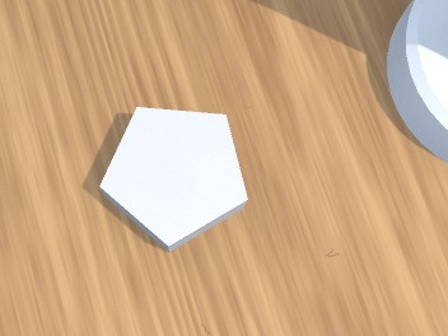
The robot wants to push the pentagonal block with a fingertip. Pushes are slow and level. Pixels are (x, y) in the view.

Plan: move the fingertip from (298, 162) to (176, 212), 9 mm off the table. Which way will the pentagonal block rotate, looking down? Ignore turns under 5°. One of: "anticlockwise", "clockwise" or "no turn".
clockwise
